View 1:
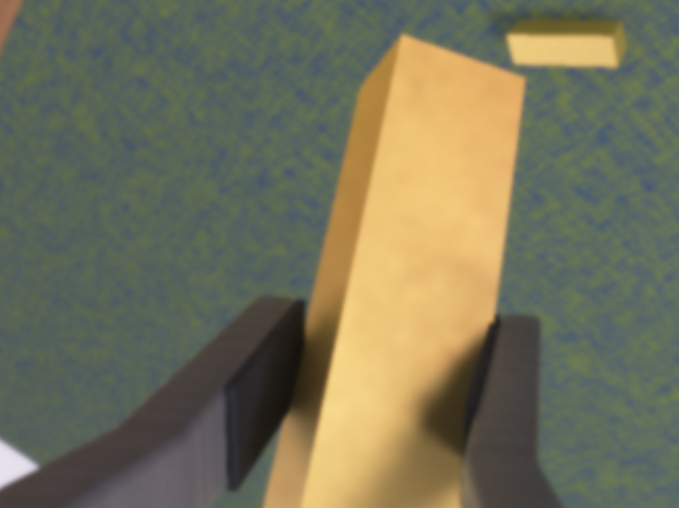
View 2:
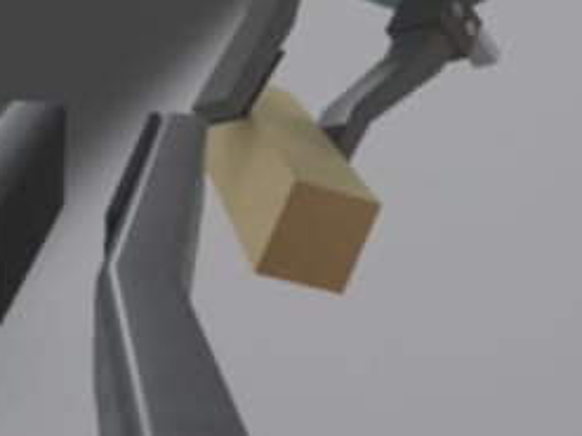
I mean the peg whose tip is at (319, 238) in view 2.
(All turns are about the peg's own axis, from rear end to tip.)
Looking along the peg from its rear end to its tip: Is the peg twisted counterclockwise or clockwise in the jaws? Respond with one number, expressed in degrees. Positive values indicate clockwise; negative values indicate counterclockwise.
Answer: 29

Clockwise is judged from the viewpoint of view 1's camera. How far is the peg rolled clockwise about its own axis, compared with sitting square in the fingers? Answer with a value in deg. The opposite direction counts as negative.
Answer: 29

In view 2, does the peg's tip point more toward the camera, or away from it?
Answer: Toward
